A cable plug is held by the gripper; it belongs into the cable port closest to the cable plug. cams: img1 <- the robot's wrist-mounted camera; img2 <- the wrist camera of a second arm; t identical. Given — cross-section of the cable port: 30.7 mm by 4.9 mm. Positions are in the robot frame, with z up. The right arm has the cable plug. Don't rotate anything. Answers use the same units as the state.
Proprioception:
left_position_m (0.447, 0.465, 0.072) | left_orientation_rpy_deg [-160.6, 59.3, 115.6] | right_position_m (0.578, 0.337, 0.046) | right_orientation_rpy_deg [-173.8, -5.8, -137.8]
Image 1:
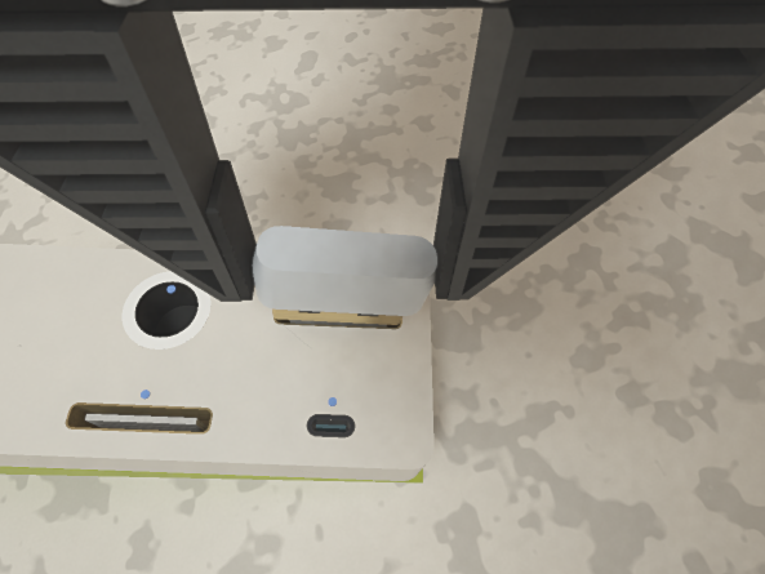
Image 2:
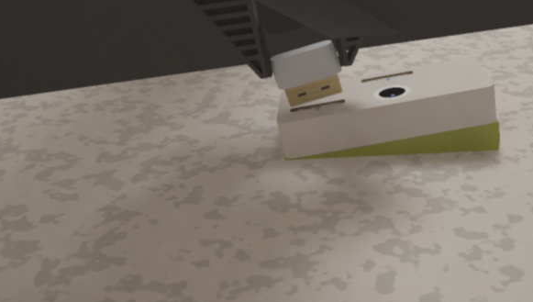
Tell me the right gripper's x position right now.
0.578 m

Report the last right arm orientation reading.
[-173.8, -5.8, -137.8]
